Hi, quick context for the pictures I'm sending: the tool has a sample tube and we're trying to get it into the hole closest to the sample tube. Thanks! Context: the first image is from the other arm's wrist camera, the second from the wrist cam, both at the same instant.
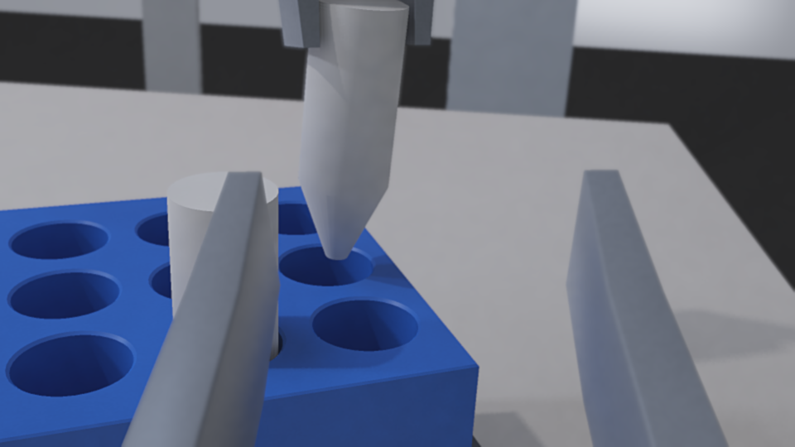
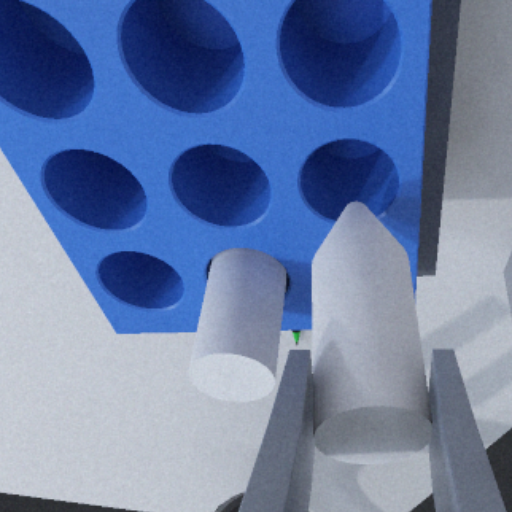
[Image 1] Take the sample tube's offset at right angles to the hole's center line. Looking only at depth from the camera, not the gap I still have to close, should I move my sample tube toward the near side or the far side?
Toward the far side.

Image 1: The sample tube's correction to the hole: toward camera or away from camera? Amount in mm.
Away from camera, 4 mm.

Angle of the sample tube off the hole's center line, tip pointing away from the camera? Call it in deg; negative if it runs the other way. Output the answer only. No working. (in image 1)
-1

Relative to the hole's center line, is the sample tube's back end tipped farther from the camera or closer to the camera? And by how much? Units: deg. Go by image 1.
1° farther

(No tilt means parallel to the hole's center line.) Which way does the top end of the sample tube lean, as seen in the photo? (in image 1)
Right

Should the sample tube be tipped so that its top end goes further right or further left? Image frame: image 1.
left

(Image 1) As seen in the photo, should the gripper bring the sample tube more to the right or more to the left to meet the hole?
It should bring it more to the left.
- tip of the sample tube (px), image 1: [336, 255]
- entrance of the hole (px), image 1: [326, 263]
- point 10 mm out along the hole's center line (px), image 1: [326, 233]
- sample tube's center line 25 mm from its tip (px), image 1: [344, 174]
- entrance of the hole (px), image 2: [349, 185]
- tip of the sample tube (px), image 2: [356, 210]
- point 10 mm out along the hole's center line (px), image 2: [349, 209]
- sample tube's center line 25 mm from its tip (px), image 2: [360, 273]
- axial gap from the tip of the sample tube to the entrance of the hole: 0.5 cm
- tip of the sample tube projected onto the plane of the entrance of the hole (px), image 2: [356, 199]
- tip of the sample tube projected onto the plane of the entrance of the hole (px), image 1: [336, 270]

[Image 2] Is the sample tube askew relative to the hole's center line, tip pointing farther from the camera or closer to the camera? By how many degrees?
0°
